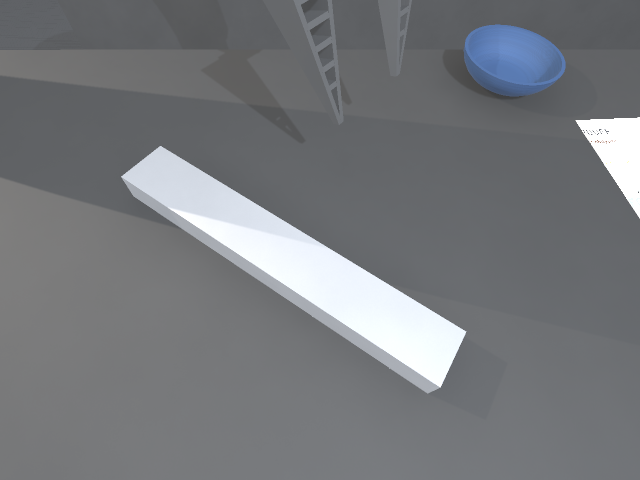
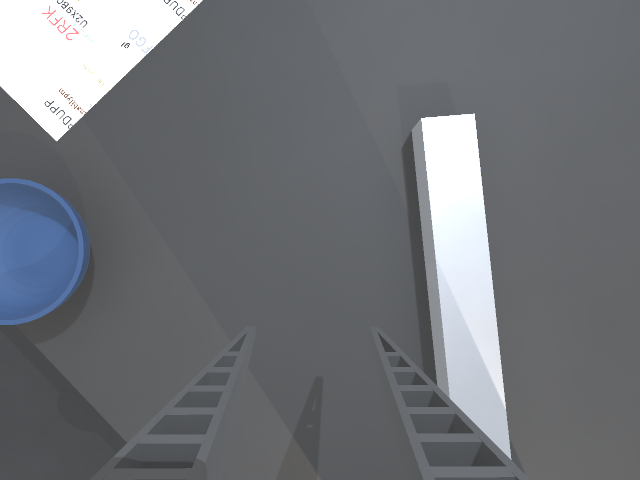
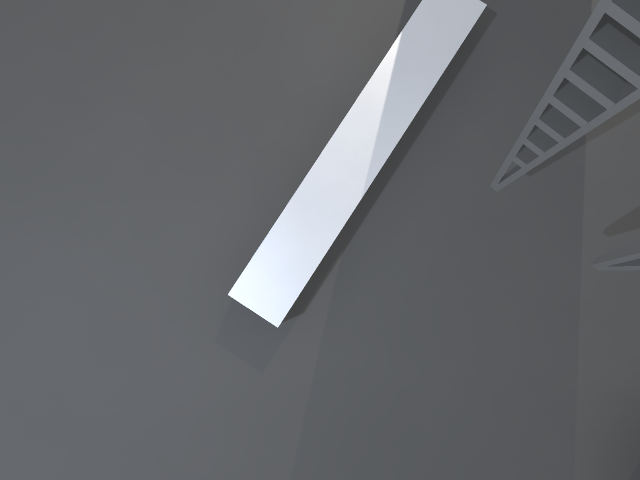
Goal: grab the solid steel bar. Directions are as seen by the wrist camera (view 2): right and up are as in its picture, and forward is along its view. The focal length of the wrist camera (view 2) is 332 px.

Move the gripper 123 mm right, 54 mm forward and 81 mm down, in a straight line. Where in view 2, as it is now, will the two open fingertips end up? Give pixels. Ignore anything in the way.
(457, 430) and (541, 430)

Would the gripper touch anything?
Yes.
